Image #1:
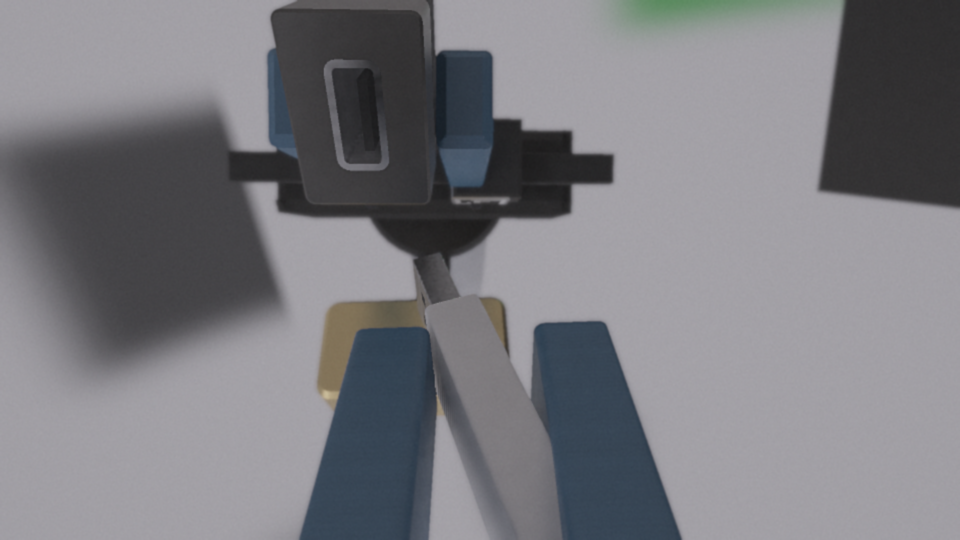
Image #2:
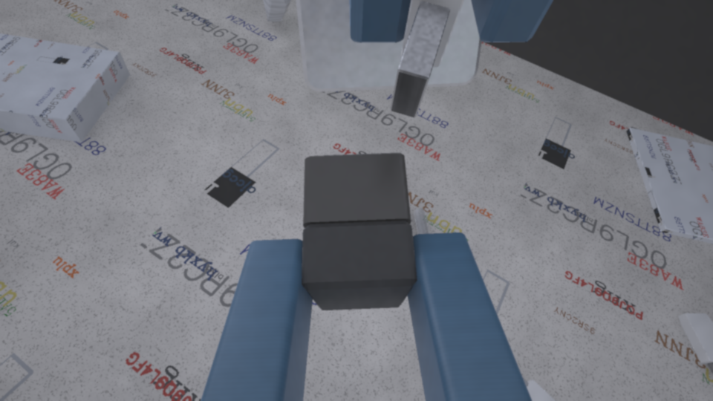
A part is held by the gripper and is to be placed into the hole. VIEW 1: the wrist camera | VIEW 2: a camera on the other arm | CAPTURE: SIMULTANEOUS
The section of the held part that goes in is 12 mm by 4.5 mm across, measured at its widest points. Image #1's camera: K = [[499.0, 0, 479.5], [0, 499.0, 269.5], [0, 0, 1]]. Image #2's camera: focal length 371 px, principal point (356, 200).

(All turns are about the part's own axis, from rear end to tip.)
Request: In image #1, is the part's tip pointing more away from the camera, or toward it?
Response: away
